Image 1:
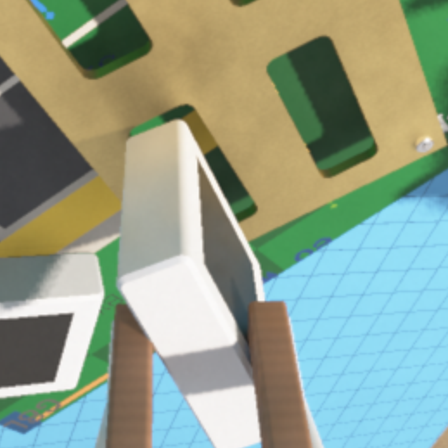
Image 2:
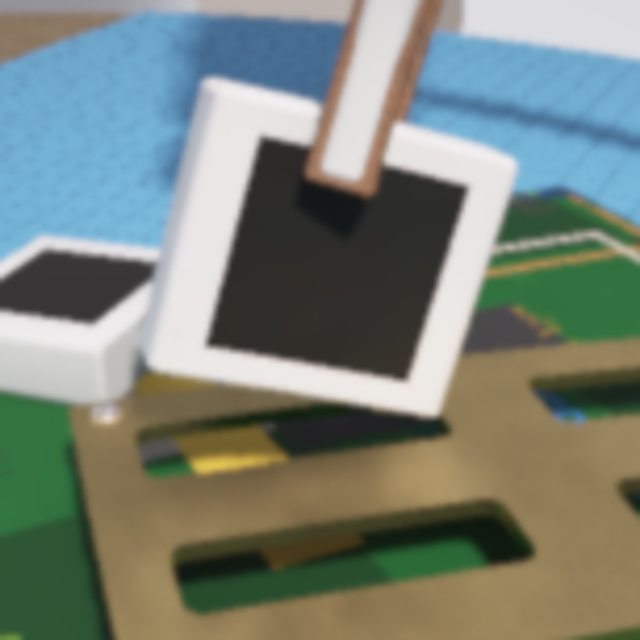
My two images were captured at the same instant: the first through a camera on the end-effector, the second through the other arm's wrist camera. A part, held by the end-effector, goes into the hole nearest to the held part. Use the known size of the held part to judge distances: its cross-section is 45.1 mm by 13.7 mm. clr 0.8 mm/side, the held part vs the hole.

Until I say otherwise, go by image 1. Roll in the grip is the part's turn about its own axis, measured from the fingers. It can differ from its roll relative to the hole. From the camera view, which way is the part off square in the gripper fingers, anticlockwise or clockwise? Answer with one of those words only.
anticlockwise
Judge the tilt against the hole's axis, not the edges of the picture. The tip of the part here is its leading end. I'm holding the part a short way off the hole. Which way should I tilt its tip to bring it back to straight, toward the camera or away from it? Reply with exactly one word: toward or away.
toward
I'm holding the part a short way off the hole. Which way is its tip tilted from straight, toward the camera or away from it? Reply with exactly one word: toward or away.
away
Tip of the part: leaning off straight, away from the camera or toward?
Away
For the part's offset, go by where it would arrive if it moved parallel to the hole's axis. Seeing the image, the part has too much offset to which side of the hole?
The left
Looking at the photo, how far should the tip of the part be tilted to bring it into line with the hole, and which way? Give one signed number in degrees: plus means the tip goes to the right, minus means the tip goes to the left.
-9°
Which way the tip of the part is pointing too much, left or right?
It points too much to the right.
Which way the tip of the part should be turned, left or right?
It should be turned to the left.
